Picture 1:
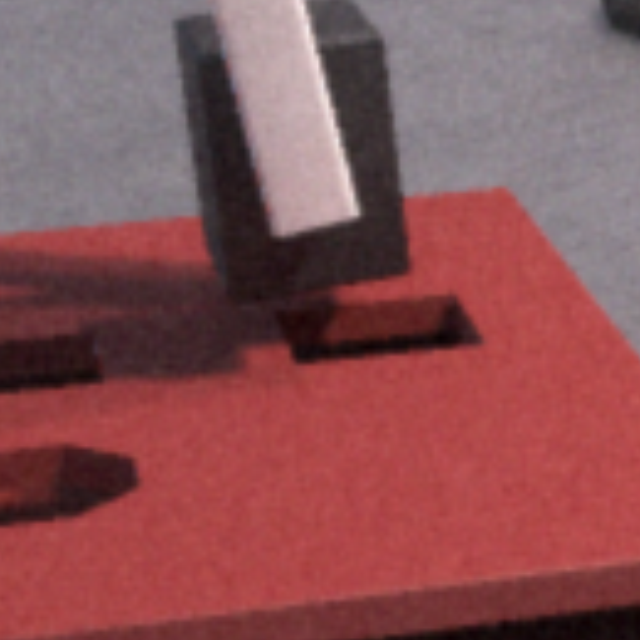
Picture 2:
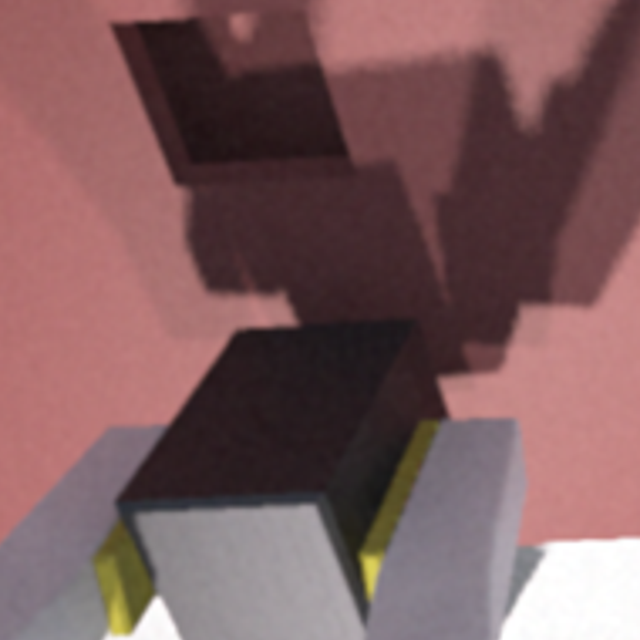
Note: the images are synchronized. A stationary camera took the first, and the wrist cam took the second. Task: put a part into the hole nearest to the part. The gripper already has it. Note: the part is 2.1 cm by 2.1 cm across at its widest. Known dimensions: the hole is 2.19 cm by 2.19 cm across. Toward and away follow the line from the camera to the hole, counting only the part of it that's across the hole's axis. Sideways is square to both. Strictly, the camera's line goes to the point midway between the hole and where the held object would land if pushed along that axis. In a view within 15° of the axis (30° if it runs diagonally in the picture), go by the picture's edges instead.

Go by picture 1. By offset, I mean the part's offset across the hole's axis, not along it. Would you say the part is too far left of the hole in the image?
Yes

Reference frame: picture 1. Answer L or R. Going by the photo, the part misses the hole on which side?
L

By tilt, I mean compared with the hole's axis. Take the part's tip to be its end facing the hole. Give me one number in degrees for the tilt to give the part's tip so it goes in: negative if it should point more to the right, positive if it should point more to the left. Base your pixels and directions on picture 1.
+3°

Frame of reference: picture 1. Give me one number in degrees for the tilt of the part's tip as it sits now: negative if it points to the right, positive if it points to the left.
-3°

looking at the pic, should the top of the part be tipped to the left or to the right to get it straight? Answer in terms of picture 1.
right

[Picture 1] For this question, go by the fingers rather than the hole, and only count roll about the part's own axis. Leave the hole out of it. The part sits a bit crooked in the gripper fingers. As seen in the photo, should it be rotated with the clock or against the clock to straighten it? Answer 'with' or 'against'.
with

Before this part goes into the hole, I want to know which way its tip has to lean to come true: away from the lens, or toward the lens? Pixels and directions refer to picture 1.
Toward the lens

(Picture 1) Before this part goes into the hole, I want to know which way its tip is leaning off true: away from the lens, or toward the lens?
Away from the lens

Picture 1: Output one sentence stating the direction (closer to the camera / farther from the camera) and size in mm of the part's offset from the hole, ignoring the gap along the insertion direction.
The part is 5 mm farther from the camera.
